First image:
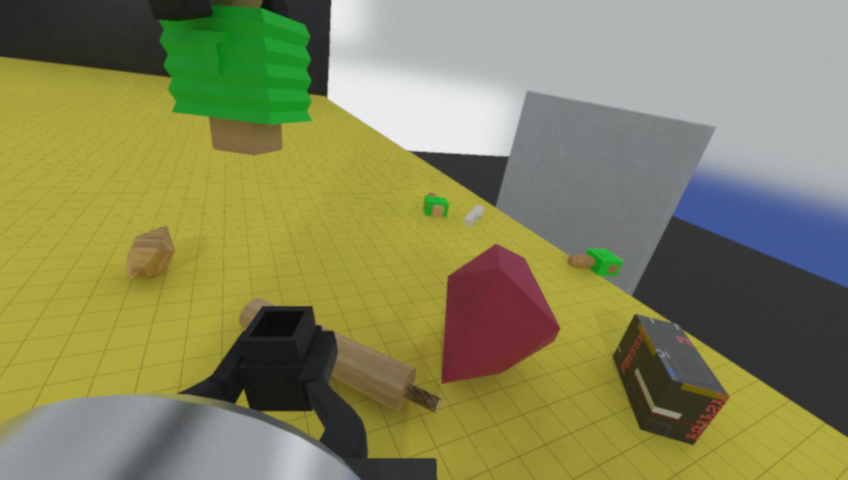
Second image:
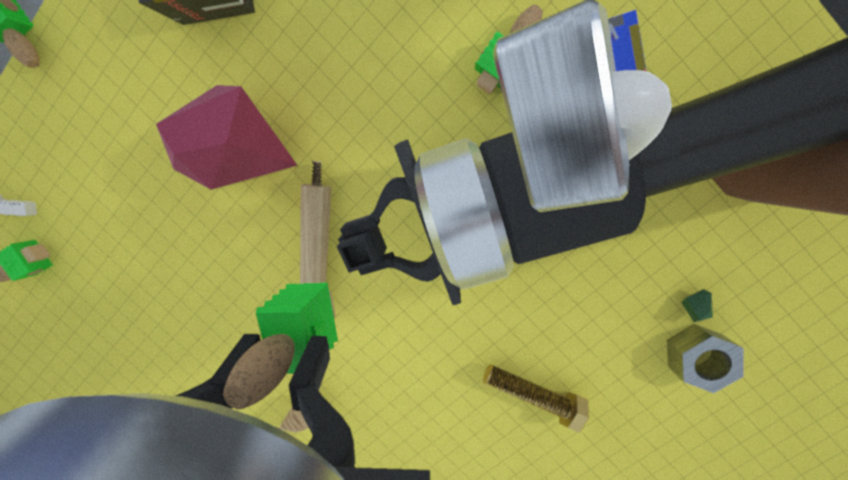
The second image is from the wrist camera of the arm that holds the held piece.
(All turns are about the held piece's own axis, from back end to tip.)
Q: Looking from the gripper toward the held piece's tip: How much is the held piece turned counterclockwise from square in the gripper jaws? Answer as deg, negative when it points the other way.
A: 7
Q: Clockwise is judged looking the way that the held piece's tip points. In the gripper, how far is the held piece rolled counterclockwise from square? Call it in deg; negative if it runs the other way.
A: 7
